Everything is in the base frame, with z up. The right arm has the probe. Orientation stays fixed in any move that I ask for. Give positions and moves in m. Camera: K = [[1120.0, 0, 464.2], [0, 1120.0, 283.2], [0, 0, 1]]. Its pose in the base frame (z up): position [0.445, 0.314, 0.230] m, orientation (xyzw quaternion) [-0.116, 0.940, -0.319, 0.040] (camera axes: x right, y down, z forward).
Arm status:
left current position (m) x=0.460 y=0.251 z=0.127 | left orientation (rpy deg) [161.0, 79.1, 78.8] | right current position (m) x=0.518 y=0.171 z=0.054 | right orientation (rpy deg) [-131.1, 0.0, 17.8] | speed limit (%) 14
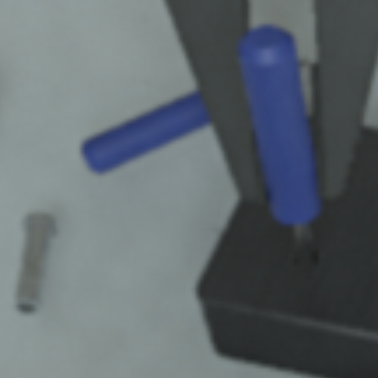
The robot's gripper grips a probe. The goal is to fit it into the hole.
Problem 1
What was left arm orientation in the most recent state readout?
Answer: [161.0, 79.1, 78.8]
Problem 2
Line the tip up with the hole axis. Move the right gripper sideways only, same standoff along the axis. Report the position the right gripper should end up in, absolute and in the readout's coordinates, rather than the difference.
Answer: x=0.521 y=0.165 z=0.054
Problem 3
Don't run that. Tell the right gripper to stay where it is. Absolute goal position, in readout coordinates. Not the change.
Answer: x=0.518 y=0.171 z=0.054
